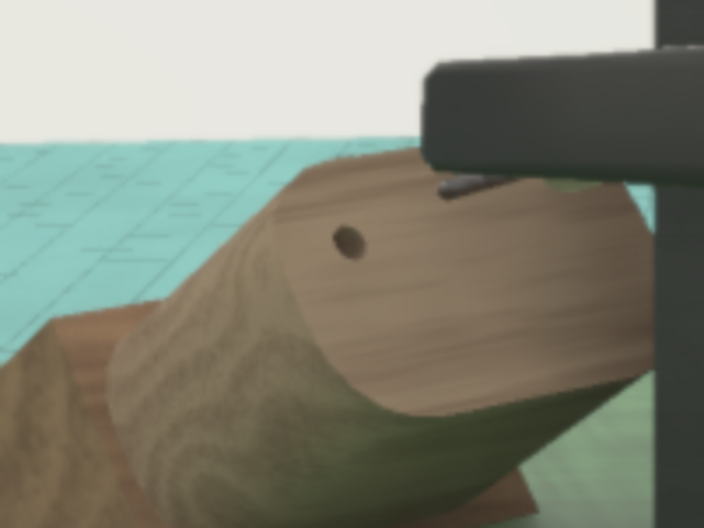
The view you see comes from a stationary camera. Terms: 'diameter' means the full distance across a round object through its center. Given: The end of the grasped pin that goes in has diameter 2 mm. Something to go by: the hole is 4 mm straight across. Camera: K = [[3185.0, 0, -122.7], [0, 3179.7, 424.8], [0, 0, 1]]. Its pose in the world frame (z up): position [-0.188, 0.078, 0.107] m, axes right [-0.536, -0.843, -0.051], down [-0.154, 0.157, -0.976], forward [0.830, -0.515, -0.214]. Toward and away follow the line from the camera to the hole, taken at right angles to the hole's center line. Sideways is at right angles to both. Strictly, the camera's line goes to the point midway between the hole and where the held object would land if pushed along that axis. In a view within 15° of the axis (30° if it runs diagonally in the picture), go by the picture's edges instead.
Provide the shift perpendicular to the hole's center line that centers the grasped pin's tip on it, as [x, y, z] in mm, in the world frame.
[0.5, 3.2, 0.7]

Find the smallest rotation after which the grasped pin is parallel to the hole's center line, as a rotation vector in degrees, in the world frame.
[12, 19, 18]

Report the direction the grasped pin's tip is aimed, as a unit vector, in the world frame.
[0.90, -0.36, -0.23]

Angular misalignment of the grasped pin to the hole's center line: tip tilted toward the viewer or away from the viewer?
away

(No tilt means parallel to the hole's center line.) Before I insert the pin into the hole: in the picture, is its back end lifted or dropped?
Dropped

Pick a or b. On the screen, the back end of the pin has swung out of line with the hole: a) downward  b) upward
a

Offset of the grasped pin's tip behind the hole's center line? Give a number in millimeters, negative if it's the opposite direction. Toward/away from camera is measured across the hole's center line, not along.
2.6

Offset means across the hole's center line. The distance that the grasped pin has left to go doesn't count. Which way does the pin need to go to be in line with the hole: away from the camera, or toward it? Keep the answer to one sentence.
It needs to go toward the camera.

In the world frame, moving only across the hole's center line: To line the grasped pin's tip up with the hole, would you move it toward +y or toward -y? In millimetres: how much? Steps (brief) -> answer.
Move toward the bottom of the picture ≈ -2.1 mm, along [-0.52, -0.41, -0.75]
Move away from the viewer ≈ -2.6 mm, along [0.23, -0.91, 0.34]
y: -2.1 × -0.41 + -2.6 × -0.91 = 3.2 mm
So: +y, 3.2 mm
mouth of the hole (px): [350, 242]
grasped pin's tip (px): [437, 193]
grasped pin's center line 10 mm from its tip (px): [472, 183]
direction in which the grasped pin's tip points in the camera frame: [-0.16, 0.03, 0.99]
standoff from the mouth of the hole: 11.0 mm
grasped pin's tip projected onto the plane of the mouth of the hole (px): [377, 245]
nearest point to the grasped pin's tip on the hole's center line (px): [409, 190]
